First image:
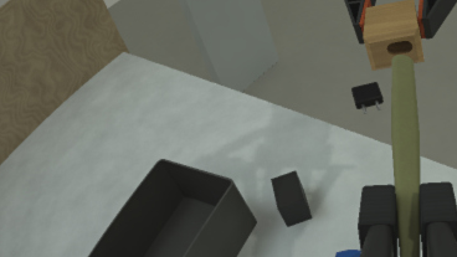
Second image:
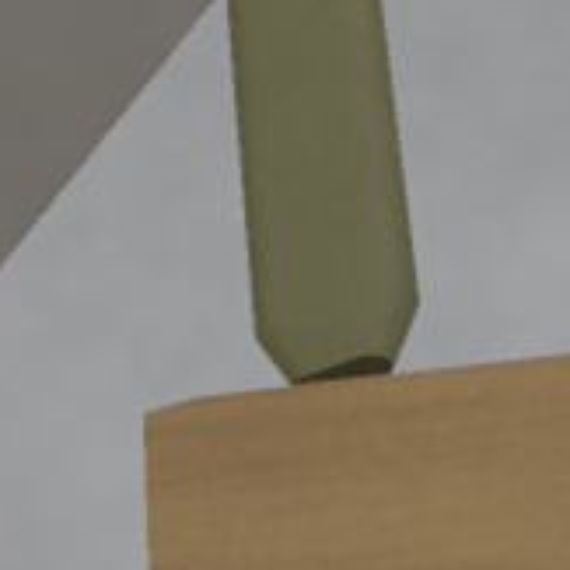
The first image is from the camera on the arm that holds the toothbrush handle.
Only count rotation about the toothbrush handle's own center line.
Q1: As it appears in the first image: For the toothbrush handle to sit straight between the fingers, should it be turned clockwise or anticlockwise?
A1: Anticlockwise
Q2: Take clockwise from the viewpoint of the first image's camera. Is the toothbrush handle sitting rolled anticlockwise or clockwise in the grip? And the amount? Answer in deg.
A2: 14.2° clockwise
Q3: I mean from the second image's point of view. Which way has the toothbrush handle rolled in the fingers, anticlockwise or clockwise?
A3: Anticlockwise
